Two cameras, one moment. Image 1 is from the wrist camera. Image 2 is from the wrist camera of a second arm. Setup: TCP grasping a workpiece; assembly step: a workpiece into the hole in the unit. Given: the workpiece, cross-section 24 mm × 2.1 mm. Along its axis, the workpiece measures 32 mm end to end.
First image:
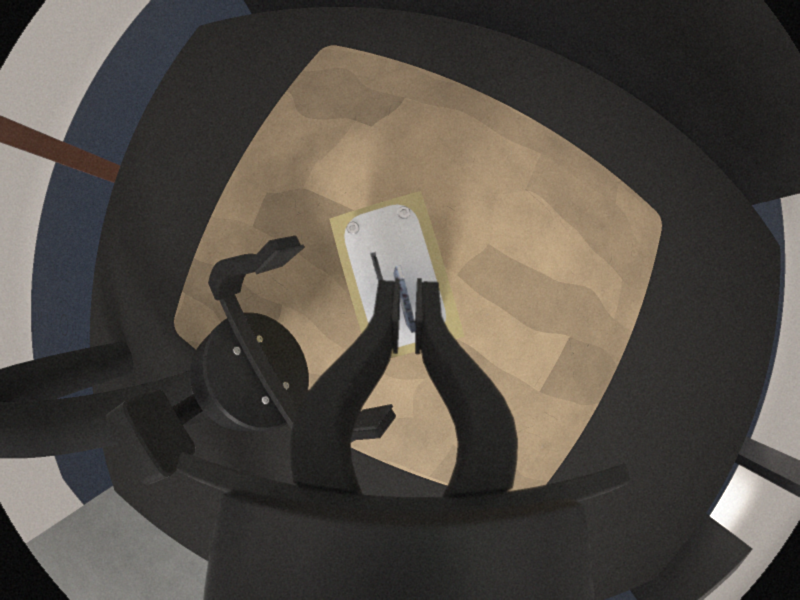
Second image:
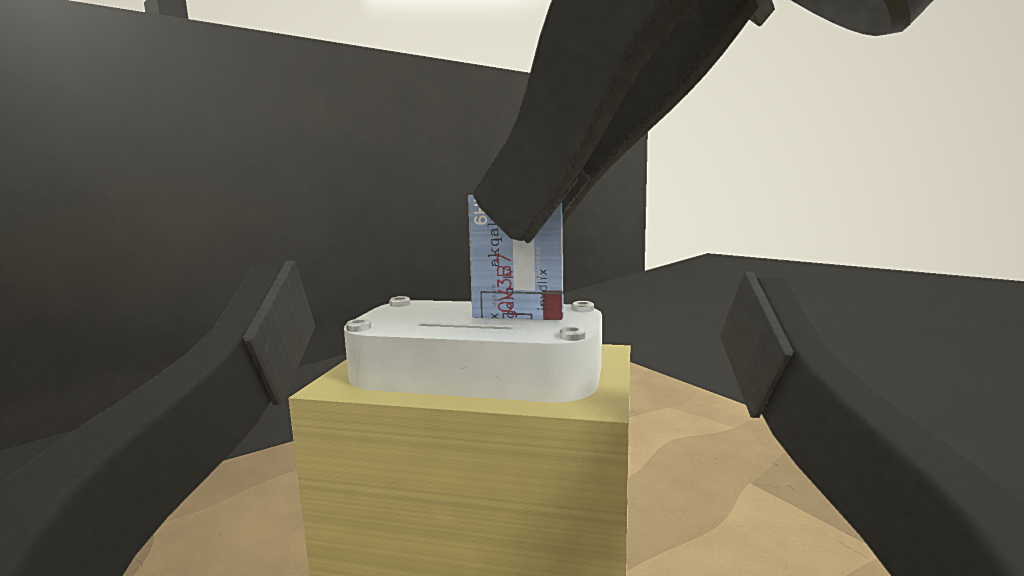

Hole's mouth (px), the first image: [379, 277]
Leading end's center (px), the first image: [401, 298]
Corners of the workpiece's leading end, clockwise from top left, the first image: [393, 273], [397, 272], [410, 323], [405, 324]
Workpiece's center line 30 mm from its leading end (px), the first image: [405, 299]
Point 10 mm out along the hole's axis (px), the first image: [377, 277]
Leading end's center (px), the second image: [517, 318]
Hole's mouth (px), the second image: [464, 325]
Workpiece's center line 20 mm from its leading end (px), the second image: [515, 241]
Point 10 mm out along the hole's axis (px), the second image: [462, 287]
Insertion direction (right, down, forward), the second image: [0.03, 0.98, 0.20]
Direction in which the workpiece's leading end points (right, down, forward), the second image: [0.02, 0.99, 0.12]
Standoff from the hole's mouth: 0.4 mm
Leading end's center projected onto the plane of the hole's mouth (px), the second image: [517, 319]
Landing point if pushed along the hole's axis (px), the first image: [401, 298]
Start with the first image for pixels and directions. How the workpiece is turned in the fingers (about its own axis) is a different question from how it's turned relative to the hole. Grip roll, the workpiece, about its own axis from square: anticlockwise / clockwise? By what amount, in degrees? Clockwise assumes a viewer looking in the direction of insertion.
Anticlockwise, 15°
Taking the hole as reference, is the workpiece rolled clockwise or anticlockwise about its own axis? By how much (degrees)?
Clockwise, 2°
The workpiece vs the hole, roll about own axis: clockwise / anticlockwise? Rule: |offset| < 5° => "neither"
neither
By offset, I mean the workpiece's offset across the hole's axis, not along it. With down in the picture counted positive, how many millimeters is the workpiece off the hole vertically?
9.6 mm
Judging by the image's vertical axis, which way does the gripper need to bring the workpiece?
Up
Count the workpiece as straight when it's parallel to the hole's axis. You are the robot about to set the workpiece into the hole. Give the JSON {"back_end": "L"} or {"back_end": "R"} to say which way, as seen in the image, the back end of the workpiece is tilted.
{"back_end": "R"}
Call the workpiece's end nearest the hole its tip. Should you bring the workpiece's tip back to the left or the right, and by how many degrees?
The right, 4°
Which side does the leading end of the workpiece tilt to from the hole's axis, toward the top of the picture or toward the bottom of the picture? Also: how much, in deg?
Down, 2°
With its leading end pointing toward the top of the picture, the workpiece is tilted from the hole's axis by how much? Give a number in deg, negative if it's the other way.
-2
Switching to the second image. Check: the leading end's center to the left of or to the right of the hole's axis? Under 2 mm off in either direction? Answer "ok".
Right
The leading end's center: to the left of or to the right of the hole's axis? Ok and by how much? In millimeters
Right, 13.5 mm
